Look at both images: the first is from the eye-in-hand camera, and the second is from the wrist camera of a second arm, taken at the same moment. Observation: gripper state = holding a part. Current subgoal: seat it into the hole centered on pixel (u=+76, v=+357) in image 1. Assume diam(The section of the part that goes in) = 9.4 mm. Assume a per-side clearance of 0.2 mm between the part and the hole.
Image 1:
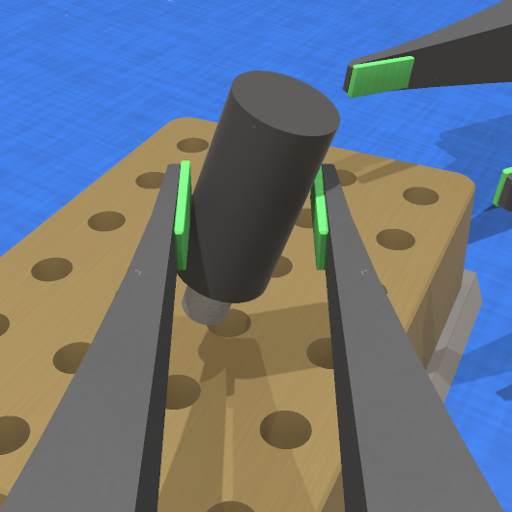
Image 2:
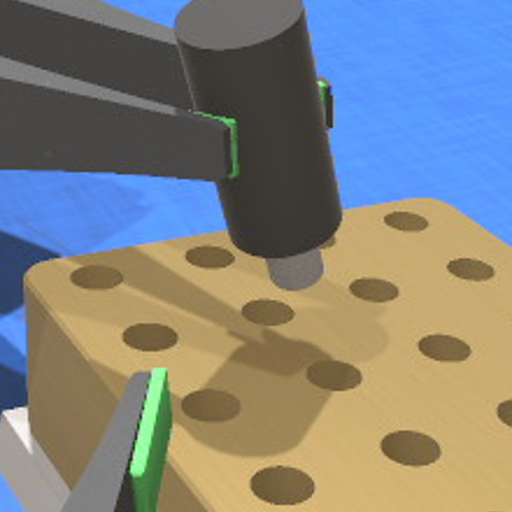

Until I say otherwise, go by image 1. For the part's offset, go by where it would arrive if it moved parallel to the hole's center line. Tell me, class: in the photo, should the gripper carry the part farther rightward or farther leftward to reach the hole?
It should carry it farther leftward.
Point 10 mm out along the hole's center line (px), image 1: (72, 319)
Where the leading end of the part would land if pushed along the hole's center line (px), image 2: (291, 340)
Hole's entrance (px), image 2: (374, 289)
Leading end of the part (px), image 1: (204, 308)
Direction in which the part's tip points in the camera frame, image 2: [0.13, 0.71, 0.69]
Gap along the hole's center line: 13.4 mm
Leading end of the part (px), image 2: (297, 273)
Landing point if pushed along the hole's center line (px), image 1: (205, 360)
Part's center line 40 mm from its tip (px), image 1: (268, 146)
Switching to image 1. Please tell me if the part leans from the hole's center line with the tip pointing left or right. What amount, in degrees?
Left, 16.9°
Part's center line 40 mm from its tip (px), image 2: (250, 69)
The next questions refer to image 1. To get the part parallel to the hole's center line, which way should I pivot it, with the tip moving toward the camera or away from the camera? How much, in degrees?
Toward, 8.2°
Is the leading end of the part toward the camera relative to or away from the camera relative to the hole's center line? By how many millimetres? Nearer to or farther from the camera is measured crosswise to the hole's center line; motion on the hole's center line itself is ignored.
Toward, 5.1 mm
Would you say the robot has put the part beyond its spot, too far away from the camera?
No
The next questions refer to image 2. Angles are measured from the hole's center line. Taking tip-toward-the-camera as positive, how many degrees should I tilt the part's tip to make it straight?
13.1 degrees
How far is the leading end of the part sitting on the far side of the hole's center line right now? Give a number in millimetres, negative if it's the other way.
-22.4
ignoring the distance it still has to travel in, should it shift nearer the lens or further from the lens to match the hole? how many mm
further from the lens, 22.4 mm
